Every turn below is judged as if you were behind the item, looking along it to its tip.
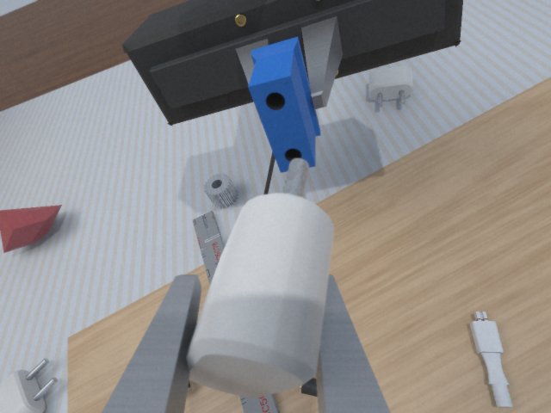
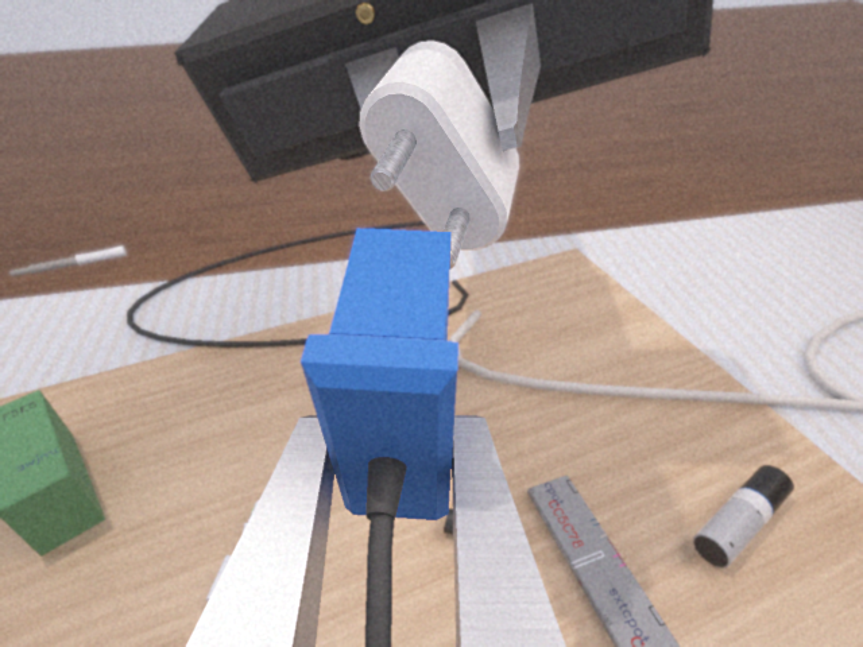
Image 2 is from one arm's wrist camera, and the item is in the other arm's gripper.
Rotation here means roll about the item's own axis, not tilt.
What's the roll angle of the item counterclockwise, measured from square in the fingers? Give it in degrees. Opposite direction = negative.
-19
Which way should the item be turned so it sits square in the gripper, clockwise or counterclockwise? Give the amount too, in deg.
Counterclockwise, 19°
